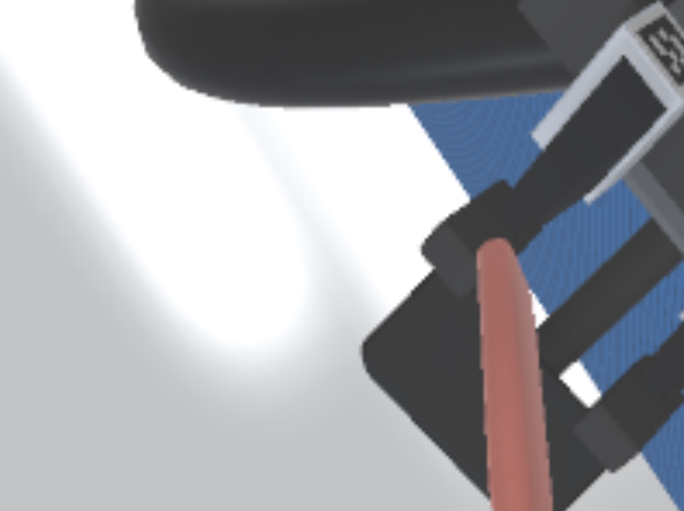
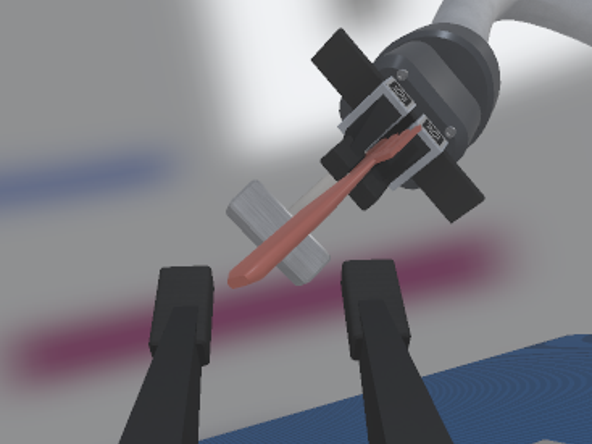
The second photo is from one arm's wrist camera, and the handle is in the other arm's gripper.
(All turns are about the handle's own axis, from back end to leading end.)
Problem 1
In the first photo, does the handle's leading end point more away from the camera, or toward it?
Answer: away
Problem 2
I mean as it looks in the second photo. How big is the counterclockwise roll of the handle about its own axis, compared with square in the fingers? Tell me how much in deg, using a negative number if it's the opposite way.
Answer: -19
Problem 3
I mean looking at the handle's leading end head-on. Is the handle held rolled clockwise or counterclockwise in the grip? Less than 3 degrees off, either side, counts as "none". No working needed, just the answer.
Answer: clockwise
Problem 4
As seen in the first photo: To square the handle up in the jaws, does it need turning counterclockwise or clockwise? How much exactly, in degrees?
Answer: clockwise, 19 degrees
